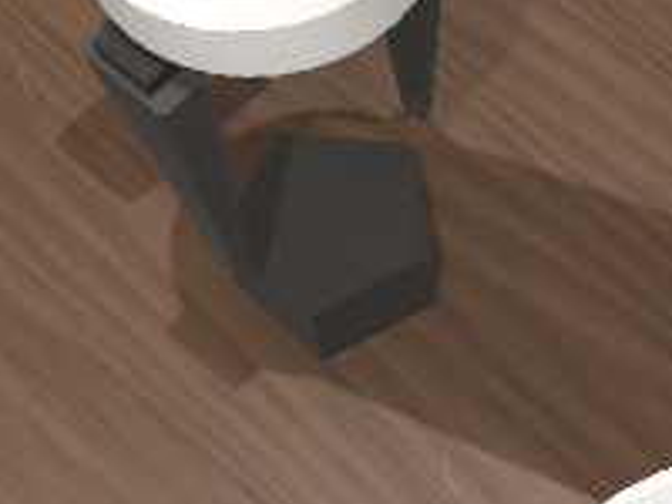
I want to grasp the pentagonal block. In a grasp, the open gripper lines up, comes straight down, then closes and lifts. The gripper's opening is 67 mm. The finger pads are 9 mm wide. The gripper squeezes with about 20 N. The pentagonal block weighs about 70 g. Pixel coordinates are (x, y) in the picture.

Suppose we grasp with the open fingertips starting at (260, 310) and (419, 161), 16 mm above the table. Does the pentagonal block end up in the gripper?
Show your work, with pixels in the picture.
Way in: clear.
The fingers overlap it by 15 mm from their tips.
Width at the pads: 57 mm
Once gripped, the pads press on it head-on.
Weight: about 70 g
Center of mass: (334, 240), 4 mm horizontally from the middle of where it's gripped
The pads can hold that.
Answer: Yes.
